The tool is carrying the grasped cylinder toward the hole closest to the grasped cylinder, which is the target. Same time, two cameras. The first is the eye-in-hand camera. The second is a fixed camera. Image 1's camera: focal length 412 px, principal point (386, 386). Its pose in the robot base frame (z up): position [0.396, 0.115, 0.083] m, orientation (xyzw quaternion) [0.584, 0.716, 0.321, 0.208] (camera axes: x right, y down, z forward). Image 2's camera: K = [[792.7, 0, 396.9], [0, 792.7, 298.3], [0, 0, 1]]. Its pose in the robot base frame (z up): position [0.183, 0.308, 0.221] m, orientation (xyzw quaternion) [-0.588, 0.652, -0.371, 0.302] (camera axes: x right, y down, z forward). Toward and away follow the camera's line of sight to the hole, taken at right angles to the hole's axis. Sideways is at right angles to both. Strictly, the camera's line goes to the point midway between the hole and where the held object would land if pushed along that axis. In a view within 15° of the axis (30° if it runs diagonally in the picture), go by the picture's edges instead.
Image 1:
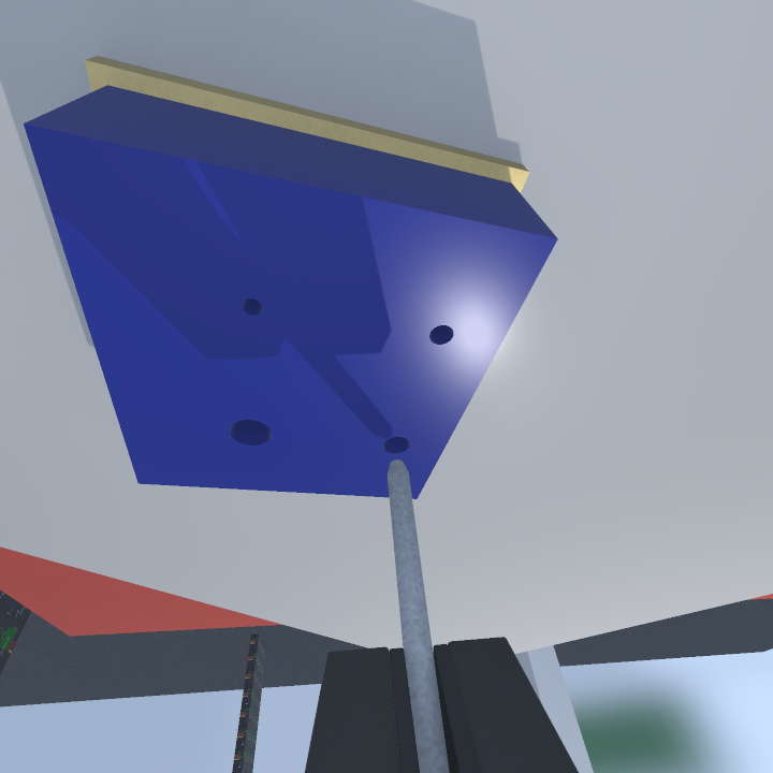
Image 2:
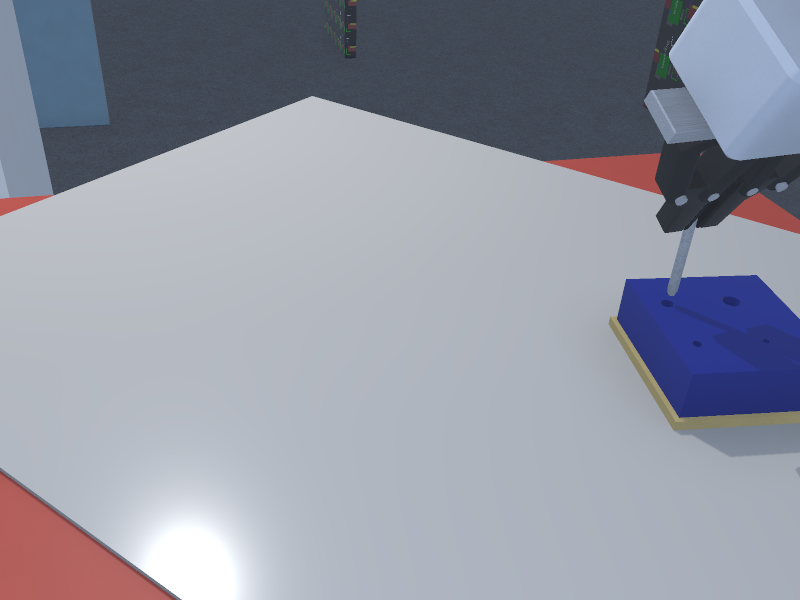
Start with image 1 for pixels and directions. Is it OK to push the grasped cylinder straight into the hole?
Yes. It's lined up and straight, so slide it straight in.

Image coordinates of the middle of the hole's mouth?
(396, 445)

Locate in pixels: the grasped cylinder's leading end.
(396, 463)

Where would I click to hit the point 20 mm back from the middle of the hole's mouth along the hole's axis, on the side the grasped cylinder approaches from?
(406, 530)

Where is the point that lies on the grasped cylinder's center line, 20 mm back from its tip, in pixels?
(407, 556)

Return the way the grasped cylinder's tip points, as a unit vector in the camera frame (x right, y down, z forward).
[-0.08, -0.70, 0.71]

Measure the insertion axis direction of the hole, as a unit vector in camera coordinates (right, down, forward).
[-0.08, -0.70, 0.71]

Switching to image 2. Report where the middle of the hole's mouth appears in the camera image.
(667, 303)

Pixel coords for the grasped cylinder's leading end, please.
(671, 294)

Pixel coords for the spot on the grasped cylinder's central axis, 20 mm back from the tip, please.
(681, 256)

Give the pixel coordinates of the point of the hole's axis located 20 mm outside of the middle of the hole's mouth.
(677, 265)

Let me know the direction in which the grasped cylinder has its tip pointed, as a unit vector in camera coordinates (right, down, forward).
[-0.04, 0.84, 0.55]

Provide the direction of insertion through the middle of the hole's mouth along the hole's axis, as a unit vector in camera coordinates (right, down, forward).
[-0.04, 0.84, 0.54]

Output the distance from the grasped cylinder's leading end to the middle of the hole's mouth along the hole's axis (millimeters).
5

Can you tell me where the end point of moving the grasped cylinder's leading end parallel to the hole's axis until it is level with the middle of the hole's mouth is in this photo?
(668, 303)

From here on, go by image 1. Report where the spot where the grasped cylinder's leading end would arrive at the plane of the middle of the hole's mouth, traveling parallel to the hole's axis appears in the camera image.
(394, 444)
